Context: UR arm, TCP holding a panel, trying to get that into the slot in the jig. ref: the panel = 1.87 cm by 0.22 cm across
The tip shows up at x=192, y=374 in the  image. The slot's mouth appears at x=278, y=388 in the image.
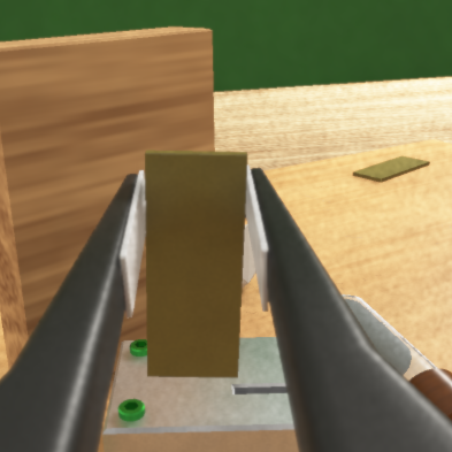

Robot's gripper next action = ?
Swing the panel's top 3 degrees left, pivoting on its tip. Shift the panel 18.2 mm right and 6.6 mm to the far side. Then guide it straight in.
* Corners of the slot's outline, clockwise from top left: x=234, y=385, x=320, y=383, x=323, y=390, x=234, y=392
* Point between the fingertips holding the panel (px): x=195, y=192
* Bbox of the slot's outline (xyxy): [234, 383, 323, 392]
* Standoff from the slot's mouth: 7.8 mm
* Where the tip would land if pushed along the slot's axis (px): x=194, y=406
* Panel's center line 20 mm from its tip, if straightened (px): x=189, y=288
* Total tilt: 3 degrees
